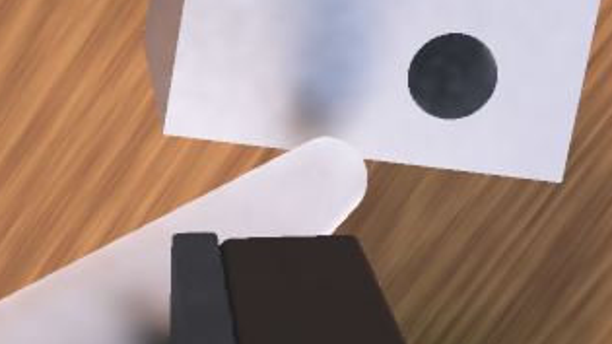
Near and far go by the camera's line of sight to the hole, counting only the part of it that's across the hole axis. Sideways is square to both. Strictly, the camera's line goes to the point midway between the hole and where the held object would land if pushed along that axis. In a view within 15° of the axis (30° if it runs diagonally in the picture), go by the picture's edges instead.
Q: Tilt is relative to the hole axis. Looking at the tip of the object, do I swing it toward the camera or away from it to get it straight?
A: Toward

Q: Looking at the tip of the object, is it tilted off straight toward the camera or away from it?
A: Away

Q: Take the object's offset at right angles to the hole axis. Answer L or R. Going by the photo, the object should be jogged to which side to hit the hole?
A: R

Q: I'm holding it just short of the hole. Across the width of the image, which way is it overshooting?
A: To the left.

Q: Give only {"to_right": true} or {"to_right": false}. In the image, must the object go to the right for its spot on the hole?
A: {"to_right": true}

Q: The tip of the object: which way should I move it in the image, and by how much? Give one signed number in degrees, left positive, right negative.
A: 5°
